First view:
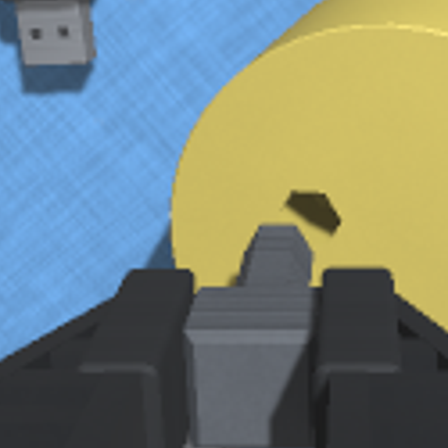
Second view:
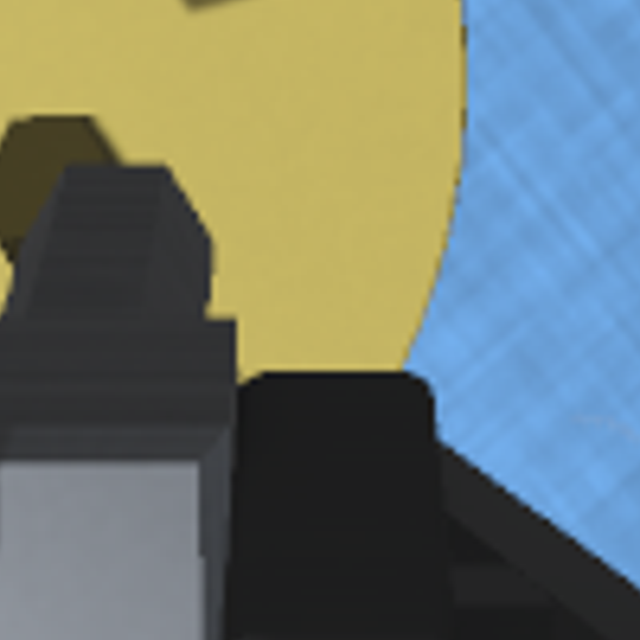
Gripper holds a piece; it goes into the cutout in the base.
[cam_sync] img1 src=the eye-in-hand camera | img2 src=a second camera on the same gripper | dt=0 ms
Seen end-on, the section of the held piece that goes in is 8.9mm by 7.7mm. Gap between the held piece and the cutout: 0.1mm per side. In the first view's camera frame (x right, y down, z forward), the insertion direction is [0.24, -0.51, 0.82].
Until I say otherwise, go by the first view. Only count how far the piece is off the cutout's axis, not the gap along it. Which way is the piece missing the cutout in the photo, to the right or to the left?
It's missing it to the left.
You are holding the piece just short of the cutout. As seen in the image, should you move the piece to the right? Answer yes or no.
Yes
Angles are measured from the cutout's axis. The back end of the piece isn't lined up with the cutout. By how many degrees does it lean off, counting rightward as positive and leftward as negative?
+14°
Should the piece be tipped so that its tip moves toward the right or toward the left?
Its tip should move toward the right.
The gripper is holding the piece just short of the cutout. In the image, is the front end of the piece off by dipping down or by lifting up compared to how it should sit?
down
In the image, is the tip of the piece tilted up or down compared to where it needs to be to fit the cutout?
down
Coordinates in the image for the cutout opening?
(309, 218)
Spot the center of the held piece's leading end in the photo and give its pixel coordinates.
(278, 251)
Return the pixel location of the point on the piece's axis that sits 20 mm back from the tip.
(268, 307)
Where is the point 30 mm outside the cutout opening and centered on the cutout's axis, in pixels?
(238, 325)
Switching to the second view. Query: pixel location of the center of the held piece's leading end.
(119, 240)
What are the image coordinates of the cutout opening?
(61, 196)
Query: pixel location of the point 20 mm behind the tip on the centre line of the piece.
(90, 383)
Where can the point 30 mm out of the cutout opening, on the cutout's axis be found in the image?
(182, 294)
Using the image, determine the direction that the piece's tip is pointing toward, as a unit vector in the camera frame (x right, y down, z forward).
[0.00, -0.40, 0.91]
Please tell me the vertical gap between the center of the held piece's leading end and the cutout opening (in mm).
11.7
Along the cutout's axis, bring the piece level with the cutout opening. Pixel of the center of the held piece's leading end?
(77, 205)
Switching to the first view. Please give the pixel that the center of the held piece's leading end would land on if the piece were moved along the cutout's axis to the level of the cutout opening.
(304, 214)
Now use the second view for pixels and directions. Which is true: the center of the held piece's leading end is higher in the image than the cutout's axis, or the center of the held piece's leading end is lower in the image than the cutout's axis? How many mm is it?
0.5 mm lower
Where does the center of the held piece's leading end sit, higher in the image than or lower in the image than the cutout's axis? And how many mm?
0.5 mm lower
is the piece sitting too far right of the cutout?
yes
